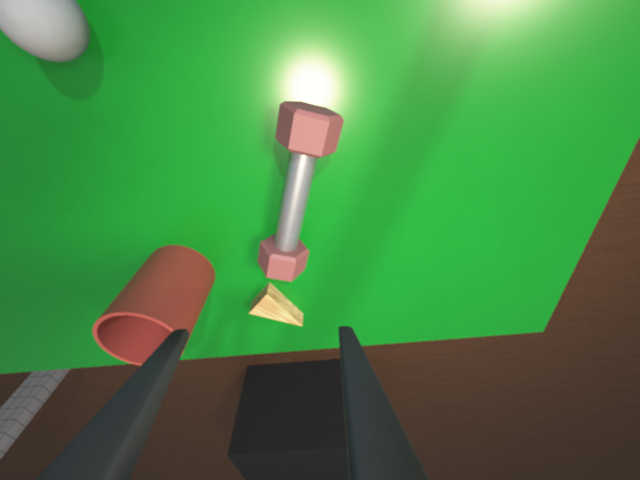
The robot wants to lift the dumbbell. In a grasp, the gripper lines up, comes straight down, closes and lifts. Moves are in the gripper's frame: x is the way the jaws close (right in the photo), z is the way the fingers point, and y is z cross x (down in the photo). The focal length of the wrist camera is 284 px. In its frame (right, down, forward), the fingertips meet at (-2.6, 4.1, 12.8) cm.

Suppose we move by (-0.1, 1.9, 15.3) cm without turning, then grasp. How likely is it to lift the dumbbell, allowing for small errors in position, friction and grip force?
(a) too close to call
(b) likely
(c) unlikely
a

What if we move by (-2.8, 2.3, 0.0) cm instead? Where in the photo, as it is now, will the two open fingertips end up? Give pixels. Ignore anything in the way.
(144, 363) and (281, 360)

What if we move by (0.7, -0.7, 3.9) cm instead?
(223, 265) and (346, 263)
